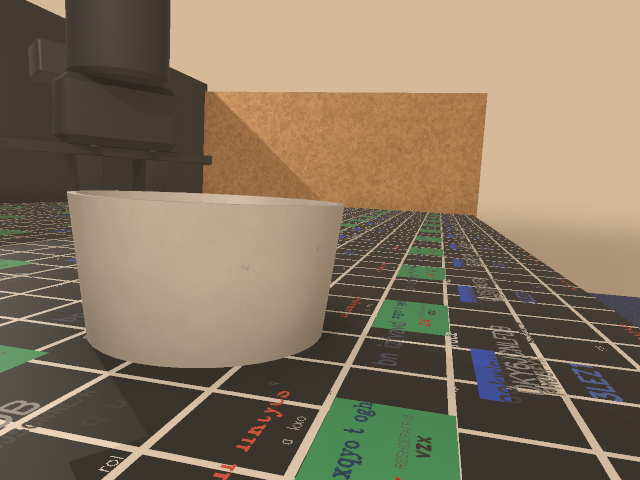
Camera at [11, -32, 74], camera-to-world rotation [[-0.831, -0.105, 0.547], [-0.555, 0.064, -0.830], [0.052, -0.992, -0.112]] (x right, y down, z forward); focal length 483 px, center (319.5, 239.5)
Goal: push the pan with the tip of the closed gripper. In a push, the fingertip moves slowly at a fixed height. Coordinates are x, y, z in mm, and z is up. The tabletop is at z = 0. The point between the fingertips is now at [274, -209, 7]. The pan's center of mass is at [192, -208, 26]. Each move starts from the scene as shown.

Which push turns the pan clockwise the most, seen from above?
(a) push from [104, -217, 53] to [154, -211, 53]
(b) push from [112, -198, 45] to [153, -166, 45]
(b)
